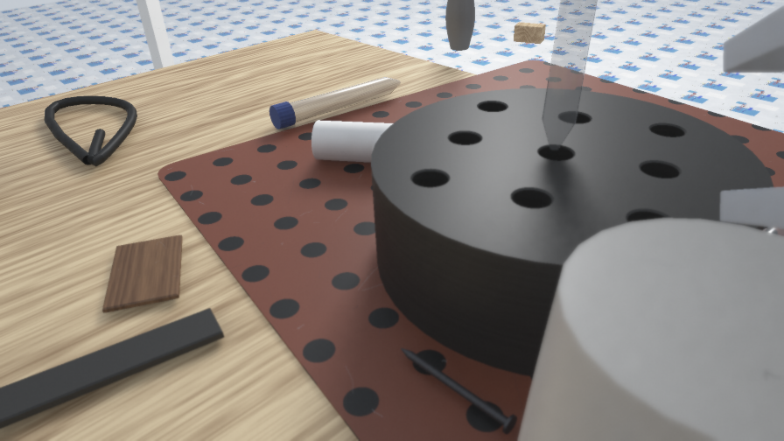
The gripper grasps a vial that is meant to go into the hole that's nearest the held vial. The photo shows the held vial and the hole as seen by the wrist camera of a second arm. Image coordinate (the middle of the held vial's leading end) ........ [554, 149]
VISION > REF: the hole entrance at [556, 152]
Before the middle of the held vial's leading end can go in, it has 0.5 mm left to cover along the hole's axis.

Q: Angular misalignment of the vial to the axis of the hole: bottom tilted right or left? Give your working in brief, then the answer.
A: Bottom at [554, 149]
50 mm back along its center line: [575, 22]
If it were straight, that would be at [569, 26]
The difference has a component of 4.8 px right
At about 2.77 px/mm, that's 4.8 / 2.77 = 1.7 mm
Its top leans asin(1.7 / 50) = 2° that way, so its bottom points left
=> left
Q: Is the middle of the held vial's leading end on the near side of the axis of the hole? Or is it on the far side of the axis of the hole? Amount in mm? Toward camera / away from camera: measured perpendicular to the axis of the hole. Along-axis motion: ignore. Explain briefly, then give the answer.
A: Bottom at [554, 149], hole at [556, 152]
Gap along the axis ≈ 0.5 mm
Pushed straight in, it lands at [553, 150]
Its miss has a component of 2.1 px to the far side
Scale that way ≈ 1.04 px/mm
Offset = 2.1 / 1.04 = 2.0 mm
=> 2.0 mm to the far side
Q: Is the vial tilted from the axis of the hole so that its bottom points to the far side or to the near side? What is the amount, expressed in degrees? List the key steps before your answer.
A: If it were straight, the vial would be seen about 65° from end-on
It's seen about 75° from end-on
Its top leans 75 - 65 = 10° to the far side, so its bottom points to the near side
=> 10° to the near side
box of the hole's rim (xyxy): [538, 145, 573, 160]
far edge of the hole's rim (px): [557, 145]
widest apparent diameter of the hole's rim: 35 px
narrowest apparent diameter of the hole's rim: 15 px
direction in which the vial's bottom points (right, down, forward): [-0.05, 0.92, 0.40]
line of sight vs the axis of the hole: 65°
